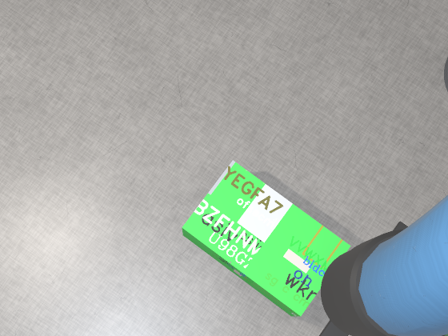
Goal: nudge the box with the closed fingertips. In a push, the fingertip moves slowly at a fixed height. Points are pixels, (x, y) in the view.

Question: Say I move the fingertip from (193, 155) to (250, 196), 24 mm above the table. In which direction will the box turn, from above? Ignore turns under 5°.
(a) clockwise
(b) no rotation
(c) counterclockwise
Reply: a

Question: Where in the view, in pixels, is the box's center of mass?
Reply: (262, 240)

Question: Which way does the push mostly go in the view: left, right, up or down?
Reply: right
